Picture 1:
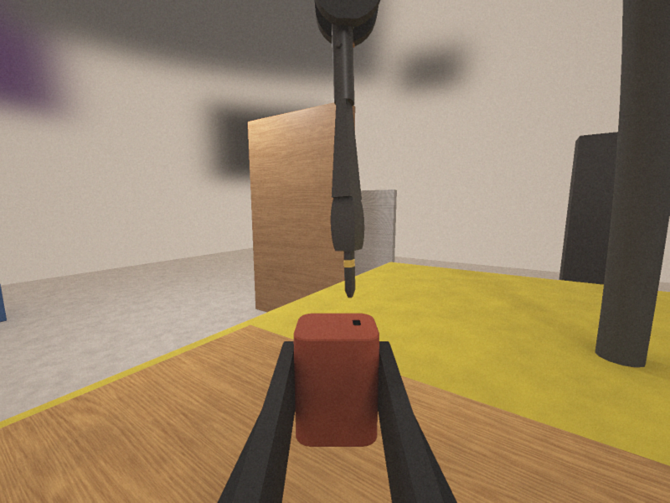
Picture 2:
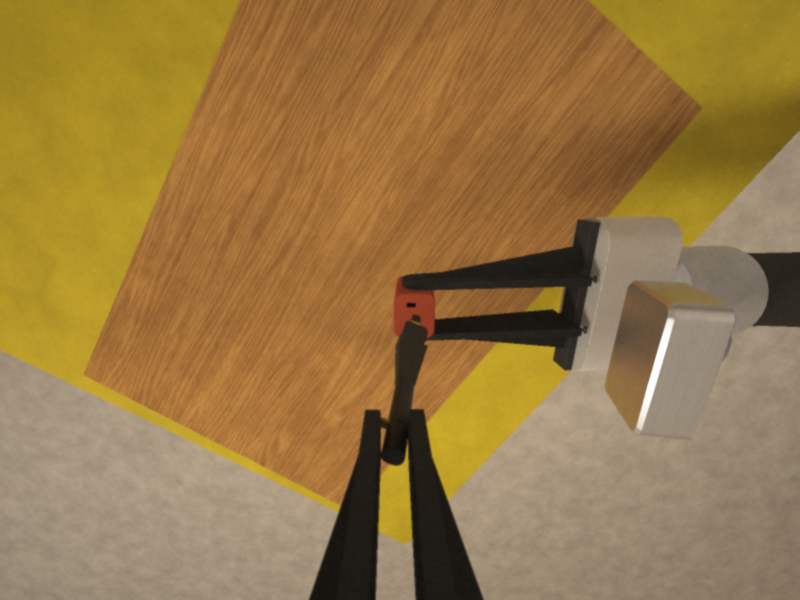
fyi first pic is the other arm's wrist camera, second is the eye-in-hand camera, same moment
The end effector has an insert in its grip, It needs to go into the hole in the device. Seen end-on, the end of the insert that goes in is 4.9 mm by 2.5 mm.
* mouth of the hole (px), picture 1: (356, 322)
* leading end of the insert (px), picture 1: (350, 297)
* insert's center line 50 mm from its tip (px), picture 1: (345, 145)
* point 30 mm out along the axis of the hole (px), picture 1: (357, 237)
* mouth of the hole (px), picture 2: (411, 305)
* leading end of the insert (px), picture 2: (416, 315)
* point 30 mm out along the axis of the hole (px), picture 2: (411, 326)
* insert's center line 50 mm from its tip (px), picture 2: (408, 366)
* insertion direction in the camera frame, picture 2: [0.03, -0.34, 0.94]
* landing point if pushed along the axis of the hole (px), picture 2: (416, 309)
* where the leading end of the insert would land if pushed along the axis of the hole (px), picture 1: (350, 325)

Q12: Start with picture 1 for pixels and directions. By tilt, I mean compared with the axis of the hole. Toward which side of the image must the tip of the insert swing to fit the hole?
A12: Left

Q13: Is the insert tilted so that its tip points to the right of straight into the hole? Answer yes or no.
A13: yes

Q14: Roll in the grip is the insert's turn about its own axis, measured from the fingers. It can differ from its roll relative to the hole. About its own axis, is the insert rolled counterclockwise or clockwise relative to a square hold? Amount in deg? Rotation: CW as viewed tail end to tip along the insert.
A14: clockwise, 20 degrees

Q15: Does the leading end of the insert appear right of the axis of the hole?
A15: no

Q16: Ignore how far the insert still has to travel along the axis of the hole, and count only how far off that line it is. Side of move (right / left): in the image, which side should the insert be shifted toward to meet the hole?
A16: Right

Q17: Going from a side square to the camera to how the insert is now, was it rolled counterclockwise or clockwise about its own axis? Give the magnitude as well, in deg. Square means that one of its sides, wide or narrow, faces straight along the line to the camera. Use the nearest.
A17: Unclear from this view: somewhere between 44 degrees clockwise and 12 degrees clockwise. I'd look again from closer, or from another side.

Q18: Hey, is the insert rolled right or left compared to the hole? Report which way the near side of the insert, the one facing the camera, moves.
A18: left

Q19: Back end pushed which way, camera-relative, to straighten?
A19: Toward the camera.

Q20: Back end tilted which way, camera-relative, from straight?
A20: Away from the camera.

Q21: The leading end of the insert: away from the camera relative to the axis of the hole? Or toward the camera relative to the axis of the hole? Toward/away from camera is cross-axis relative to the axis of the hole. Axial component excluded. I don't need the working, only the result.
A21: toward
